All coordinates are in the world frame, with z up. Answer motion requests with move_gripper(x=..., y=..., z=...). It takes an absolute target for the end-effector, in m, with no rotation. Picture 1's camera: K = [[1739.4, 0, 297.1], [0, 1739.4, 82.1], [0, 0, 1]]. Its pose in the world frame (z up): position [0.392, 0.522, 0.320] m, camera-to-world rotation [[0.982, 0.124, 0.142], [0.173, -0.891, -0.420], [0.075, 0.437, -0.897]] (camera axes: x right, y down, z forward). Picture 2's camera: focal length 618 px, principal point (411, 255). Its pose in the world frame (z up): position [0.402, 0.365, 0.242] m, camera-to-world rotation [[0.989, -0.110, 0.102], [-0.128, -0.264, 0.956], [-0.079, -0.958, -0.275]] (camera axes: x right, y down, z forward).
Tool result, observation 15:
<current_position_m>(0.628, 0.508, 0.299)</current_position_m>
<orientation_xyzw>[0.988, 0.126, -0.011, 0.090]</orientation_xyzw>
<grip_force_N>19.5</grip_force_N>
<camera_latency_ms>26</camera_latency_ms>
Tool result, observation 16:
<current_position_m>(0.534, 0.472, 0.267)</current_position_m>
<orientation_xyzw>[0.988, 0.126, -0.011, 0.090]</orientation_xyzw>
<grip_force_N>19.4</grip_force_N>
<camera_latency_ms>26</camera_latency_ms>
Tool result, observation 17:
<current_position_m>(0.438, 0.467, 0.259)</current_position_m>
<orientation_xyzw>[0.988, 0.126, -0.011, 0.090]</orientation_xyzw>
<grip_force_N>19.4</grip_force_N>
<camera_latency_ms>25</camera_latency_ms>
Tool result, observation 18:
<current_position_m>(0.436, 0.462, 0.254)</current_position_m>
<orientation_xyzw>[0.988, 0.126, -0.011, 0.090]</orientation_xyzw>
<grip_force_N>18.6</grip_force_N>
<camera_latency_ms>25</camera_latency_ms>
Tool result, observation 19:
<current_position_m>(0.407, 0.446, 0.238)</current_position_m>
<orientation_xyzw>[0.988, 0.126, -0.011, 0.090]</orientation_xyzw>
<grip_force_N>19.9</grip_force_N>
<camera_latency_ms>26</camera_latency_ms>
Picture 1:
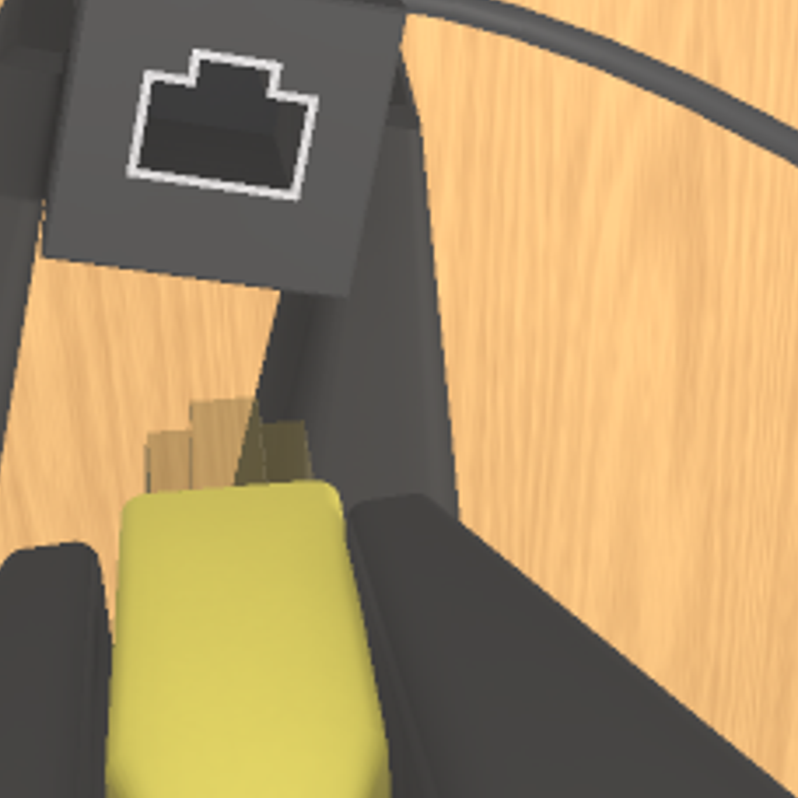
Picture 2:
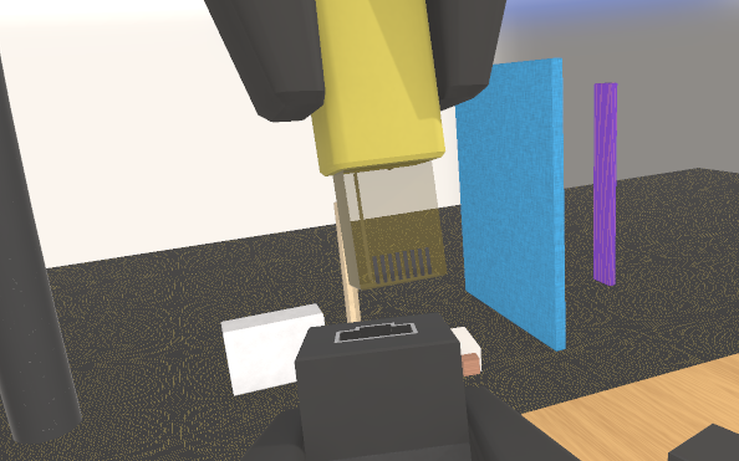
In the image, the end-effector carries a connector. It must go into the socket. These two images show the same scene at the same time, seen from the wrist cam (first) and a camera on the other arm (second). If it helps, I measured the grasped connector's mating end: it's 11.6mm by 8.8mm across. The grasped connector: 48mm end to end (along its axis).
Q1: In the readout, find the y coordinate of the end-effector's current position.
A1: 0.446 m
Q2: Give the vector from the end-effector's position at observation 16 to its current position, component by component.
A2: (-0.127, -0.026, -0.029)
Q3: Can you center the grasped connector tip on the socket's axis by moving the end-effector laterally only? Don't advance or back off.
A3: move_gripper(x=0.404, y=0.468, z=0.234)
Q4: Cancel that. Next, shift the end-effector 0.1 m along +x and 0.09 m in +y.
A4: move_gripper(x=0.507, y=0.536, z=0.238)
